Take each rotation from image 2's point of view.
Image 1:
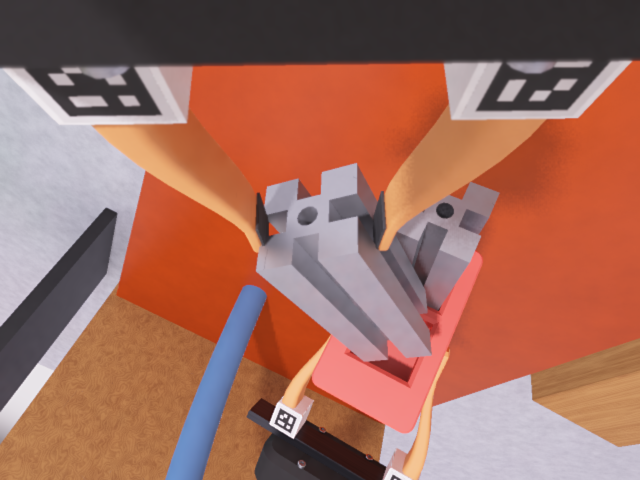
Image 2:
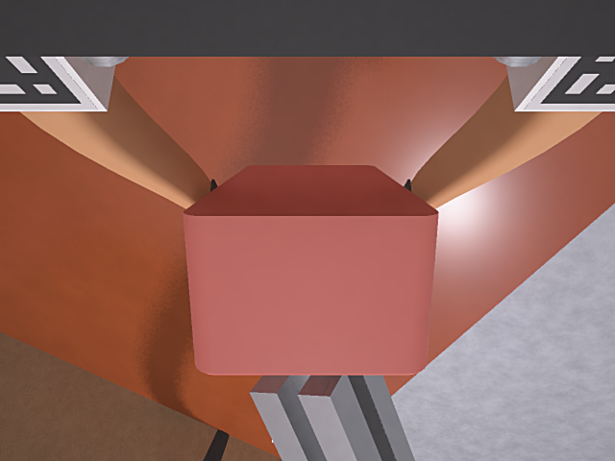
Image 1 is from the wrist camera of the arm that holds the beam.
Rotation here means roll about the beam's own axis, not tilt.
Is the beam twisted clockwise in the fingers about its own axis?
No
